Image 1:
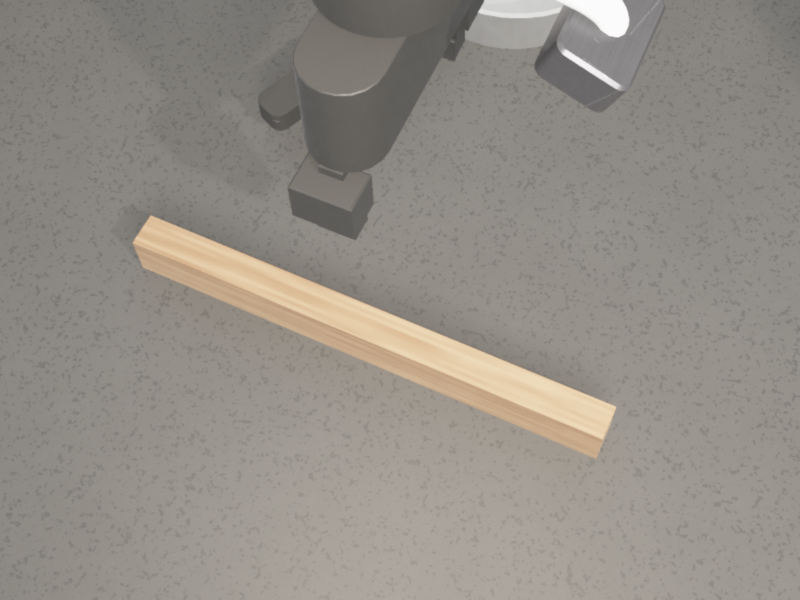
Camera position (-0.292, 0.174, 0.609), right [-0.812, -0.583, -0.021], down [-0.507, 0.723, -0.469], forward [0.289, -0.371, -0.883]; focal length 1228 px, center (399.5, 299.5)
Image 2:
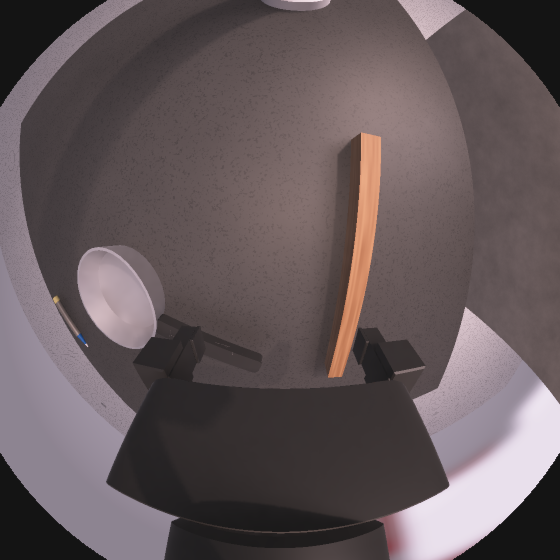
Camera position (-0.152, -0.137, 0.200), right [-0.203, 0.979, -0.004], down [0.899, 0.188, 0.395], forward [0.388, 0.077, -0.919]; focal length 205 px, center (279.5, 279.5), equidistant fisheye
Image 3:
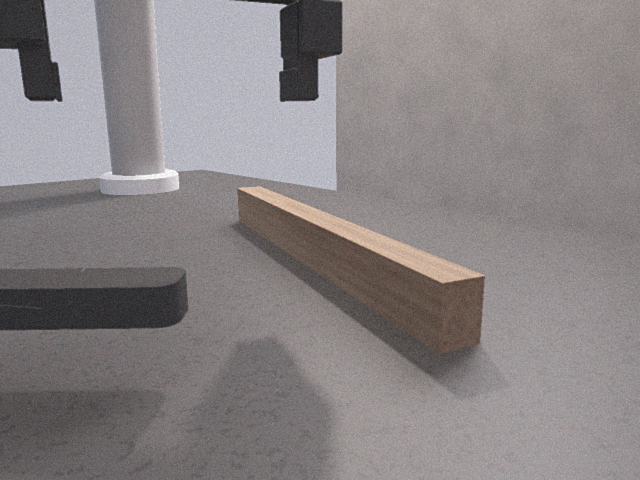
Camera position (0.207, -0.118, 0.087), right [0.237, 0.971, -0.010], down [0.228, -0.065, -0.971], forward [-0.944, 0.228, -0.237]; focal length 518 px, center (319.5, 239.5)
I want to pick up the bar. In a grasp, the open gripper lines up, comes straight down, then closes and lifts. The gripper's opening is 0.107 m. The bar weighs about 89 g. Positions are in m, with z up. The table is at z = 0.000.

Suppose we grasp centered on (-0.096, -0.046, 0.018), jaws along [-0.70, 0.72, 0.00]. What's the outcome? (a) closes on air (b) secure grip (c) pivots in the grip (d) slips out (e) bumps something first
b

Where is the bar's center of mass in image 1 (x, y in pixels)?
(366, 333)
